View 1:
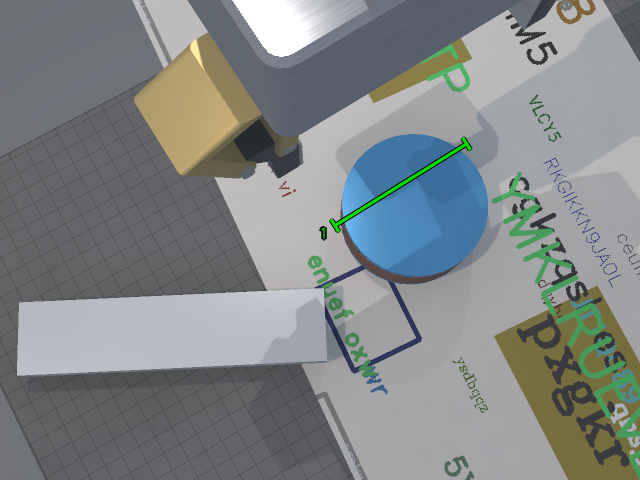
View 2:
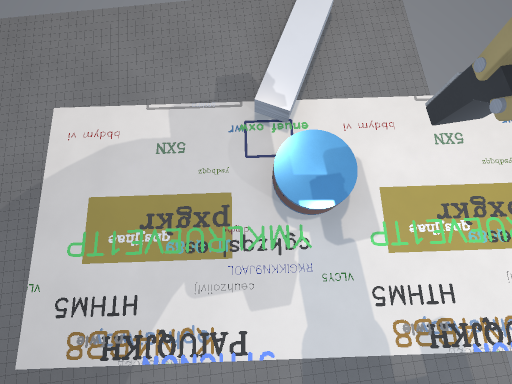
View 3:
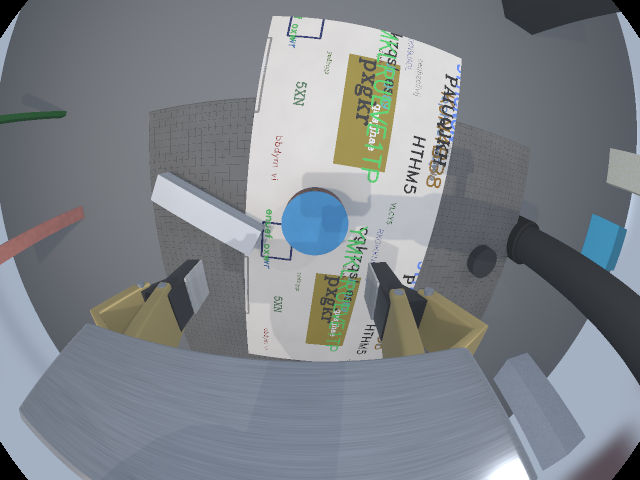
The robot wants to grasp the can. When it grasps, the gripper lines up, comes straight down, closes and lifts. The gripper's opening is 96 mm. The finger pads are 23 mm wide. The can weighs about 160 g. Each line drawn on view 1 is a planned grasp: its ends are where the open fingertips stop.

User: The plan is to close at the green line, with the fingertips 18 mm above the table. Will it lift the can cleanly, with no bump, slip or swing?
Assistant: Yes
